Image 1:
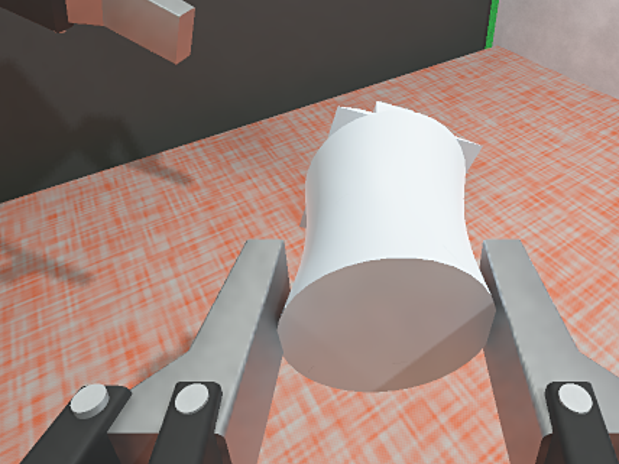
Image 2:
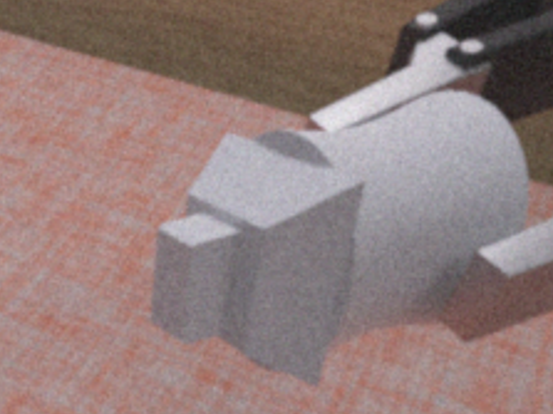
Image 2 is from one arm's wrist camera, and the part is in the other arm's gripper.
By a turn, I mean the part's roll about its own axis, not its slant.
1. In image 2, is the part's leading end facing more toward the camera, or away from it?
Toward
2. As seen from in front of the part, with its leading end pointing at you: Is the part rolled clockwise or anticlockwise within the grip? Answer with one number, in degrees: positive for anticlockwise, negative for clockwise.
+18
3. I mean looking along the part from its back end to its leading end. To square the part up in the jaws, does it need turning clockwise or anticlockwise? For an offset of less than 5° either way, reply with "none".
Anticlockwise
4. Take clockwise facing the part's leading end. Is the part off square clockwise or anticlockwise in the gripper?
Anticlockwise
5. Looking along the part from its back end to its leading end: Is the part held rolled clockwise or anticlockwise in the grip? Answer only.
Clockwise
